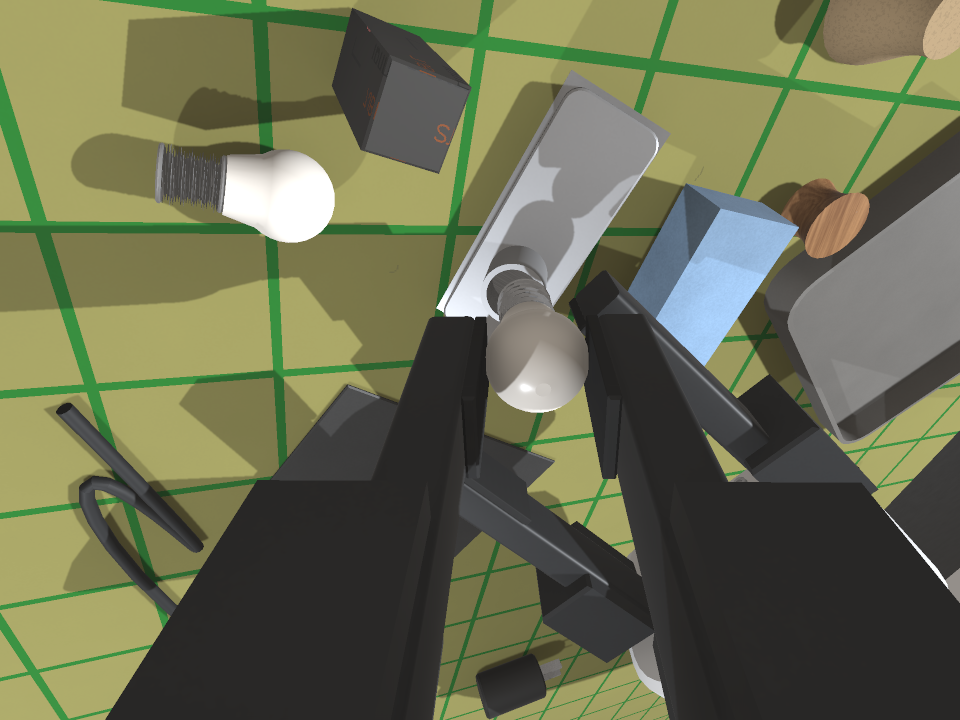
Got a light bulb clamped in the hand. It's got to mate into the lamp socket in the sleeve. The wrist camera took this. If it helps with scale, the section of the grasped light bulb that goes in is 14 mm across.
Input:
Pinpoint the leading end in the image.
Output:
[523, 301]
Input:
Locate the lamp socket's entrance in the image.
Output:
[512, 295]
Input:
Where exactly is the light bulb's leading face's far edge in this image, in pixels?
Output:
[518, 324]
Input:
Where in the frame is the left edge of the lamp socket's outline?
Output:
[486, 289]
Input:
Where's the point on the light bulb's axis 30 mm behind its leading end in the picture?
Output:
[537, 363]
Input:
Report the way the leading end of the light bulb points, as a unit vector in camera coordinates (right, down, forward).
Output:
[-0.04, -0.52, 0.85]
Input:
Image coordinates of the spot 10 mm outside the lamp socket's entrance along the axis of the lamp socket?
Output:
[509, 308]
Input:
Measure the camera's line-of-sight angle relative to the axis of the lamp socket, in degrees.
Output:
21 deg
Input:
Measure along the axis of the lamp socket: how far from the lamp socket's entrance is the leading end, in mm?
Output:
11.5 mm
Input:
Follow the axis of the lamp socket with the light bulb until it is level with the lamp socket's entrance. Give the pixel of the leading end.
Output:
[526, 286]
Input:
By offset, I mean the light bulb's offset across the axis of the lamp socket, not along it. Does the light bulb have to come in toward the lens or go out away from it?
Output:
out
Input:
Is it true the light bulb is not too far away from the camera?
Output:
Yes
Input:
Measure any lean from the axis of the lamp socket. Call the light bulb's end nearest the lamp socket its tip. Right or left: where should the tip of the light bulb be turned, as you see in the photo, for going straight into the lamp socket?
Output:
right
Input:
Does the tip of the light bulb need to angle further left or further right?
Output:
Further right
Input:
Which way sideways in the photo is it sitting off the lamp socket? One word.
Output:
right
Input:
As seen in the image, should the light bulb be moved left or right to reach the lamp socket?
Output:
Left
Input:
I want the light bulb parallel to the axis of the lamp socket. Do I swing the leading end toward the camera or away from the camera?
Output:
Away
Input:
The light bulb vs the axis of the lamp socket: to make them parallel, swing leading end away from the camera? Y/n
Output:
Yes
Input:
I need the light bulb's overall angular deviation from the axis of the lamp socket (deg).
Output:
11 deg
